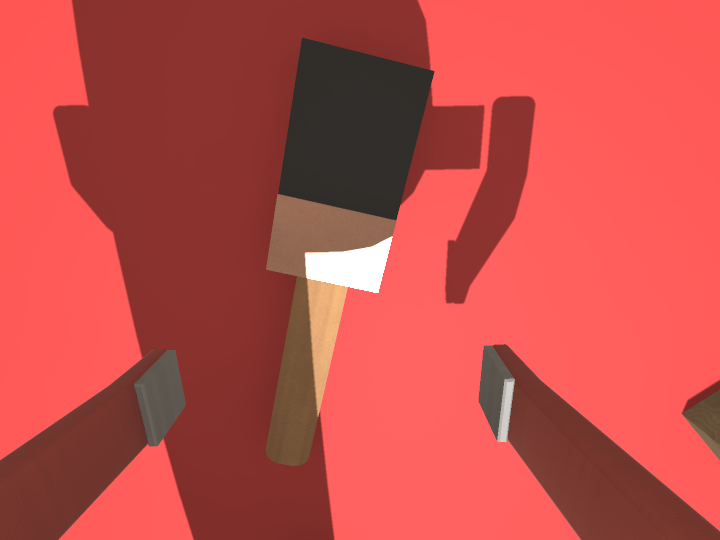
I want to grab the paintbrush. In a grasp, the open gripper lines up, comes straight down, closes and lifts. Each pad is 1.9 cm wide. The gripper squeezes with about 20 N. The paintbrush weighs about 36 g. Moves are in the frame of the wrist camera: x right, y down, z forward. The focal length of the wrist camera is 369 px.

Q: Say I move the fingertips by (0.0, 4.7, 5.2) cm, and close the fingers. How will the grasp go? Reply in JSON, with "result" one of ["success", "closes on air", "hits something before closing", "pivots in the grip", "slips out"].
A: {"result": "success"}

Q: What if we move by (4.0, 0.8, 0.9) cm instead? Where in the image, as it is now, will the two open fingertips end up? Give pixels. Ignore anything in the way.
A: (320, 393) and (596, 390)

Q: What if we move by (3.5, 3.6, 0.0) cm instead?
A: (301, 499) and (601, 496)

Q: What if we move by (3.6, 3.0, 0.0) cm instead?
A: (305, 479) and (605, 475)

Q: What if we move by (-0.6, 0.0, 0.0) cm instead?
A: (161, 377) and (460, 373)
